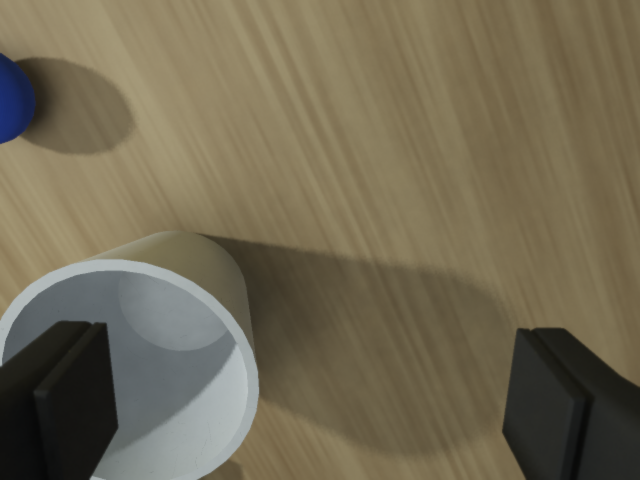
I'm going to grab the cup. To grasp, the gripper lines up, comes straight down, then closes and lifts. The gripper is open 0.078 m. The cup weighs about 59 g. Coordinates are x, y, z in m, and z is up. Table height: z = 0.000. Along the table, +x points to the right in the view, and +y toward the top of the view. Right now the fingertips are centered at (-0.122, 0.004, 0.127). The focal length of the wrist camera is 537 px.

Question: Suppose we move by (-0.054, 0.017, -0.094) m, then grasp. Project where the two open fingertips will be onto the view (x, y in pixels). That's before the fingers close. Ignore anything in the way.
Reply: (49, 189) and (270, 192)

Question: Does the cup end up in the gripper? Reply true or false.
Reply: false
